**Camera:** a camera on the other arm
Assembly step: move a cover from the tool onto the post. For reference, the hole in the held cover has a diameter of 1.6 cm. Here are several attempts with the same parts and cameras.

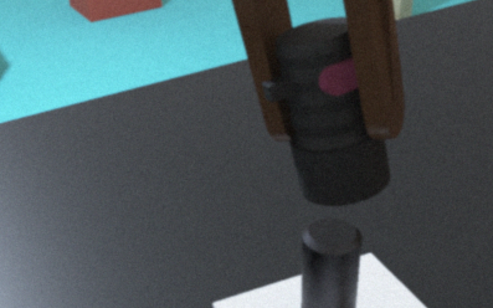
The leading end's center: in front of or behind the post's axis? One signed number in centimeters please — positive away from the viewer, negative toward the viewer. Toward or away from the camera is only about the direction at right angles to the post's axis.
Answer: -0.2

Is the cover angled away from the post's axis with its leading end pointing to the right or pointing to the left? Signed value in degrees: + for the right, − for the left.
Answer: 12.5

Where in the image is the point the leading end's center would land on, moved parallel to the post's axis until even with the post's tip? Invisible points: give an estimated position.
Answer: (341,235)

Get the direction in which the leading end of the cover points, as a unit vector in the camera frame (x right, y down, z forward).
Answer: [0.27, 0.85, 0.45]

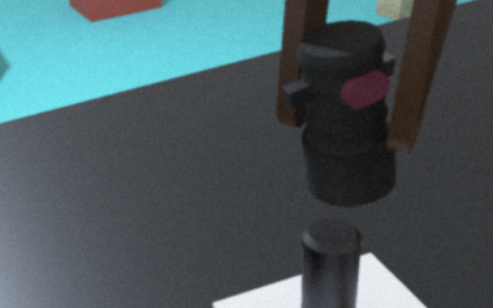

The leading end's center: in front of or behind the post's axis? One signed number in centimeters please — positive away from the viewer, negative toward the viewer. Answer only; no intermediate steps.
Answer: 0.2

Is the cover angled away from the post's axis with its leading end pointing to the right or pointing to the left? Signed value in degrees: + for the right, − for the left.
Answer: 6.7

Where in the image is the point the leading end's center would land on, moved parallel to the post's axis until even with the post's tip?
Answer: (347,227)

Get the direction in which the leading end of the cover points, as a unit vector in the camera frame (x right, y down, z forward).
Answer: [0.20, 0.78, 0.59]

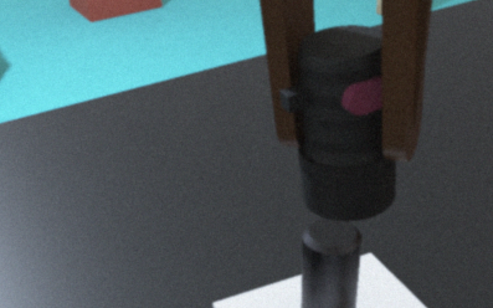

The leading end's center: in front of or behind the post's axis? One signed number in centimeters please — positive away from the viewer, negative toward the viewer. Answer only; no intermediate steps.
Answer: -0.6

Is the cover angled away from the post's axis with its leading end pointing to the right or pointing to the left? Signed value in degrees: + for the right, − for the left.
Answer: 4.7

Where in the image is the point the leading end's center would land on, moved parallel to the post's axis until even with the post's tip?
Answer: (344,247)

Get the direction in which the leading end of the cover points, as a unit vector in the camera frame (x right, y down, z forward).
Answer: [0.15, 0.81, 0.56]

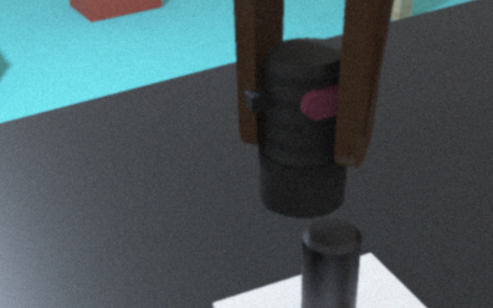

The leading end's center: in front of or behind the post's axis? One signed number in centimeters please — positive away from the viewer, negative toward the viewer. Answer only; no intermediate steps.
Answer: 0.2

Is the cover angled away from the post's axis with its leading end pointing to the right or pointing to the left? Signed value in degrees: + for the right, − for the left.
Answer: -0.4

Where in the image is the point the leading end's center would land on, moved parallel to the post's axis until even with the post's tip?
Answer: (300,226)

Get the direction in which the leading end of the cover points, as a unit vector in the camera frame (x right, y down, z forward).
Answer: [0.06, 0.83, 0.55]

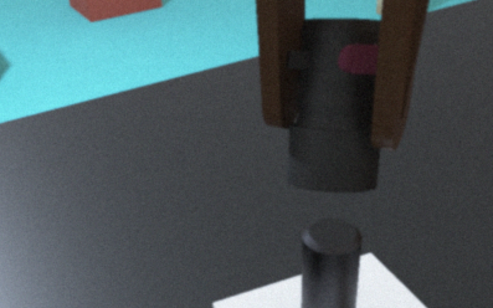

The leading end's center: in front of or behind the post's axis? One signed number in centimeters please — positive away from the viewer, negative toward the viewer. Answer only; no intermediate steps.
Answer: -0.3

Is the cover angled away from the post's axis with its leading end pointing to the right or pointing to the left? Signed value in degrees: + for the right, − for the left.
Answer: -0.9

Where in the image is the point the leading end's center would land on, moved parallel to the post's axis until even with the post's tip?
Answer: (328,238)

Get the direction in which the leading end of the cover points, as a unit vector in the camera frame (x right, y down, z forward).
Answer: [-0.03, 0.98, 0.21]

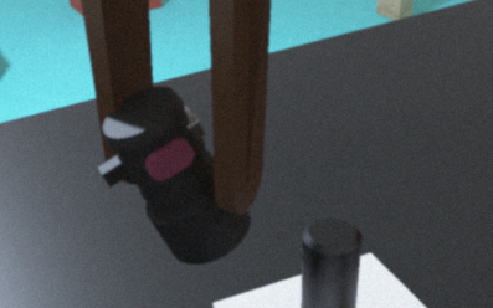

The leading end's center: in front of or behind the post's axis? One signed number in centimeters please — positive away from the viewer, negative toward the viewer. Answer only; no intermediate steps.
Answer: -0.9

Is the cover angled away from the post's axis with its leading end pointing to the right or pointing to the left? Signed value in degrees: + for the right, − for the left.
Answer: 19.4

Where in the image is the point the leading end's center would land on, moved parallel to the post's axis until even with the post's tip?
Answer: (211,251)

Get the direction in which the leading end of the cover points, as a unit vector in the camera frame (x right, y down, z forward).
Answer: [0.40, 0.70, 0.59]
